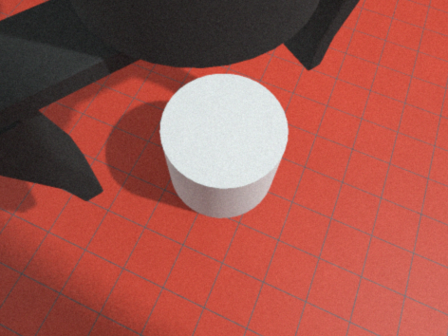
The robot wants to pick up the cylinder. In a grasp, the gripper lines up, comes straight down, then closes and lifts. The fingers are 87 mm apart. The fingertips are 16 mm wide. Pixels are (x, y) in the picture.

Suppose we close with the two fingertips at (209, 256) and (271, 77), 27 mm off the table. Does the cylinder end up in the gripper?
Yes.
